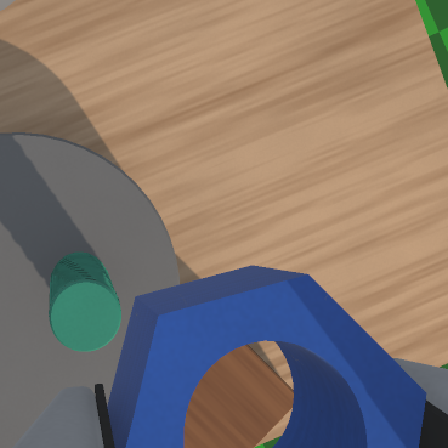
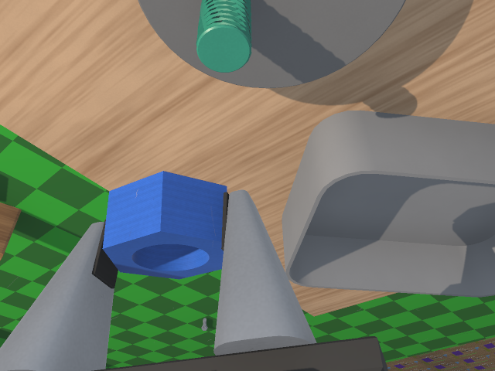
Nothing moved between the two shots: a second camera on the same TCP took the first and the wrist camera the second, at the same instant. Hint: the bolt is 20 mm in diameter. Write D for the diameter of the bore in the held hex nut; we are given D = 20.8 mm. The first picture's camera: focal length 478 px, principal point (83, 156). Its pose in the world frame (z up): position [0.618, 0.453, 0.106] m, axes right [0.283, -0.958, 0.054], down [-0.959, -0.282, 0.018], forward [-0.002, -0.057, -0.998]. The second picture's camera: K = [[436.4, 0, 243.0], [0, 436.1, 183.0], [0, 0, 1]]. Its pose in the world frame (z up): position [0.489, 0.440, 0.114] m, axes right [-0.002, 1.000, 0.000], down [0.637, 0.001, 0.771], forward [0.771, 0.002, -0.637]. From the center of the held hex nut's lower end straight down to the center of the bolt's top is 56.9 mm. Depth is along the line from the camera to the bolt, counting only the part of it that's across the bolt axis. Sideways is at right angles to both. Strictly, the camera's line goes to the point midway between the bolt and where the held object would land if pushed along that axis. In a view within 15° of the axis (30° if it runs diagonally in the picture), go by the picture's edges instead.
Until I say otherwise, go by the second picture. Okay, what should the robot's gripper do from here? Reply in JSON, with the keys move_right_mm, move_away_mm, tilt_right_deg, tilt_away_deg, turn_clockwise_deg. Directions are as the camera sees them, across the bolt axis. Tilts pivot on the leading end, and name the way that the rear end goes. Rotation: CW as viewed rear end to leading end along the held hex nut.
{"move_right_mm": 11.7, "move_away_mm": -15.3, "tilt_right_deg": -4, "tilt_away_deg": -9, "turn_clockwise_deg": 0}
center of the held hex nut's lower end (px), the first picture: (224, 389)
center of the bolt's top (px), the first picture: (85, 316)
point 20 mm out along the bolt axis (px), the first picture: (90, 348)
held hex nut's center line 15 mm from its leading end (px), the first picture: (268, 431)
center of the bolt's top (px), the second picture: (223, 50)
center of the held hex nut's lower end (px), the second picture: (172, 203)
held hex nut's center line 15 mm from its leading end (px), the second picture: (171, 251)
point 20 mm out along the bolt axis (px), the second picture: (222, 86)
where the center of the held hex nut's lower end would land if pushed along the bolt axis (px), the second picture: (188, 82)
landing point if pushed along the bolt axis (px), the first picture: (149, 281)
